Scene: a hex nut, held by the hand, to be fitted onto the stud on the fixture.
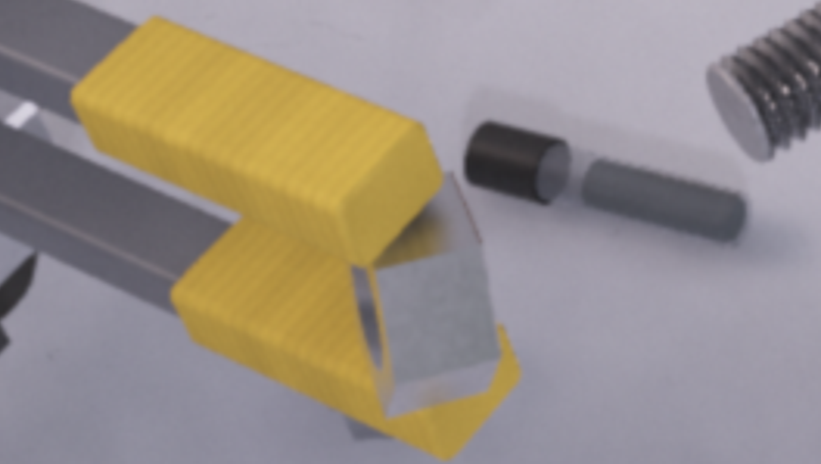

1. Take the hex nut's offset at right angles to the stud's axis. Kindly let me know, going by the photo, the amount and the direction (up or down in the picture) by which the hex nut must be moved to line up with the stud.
Up, 1.0 mm
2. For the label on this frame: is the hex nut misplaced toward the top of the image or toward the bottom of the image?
Bottom
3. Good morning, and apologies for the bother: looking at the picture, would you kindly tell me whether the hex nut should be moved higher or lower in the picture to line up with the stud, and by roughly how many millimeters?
Higher, by 1.0 mm
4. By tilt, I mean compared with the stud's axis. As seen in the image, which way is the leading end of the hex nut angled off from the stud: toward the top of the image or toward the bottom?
bottom
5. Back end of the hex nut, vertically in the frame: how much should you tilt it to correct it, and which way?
16°, down
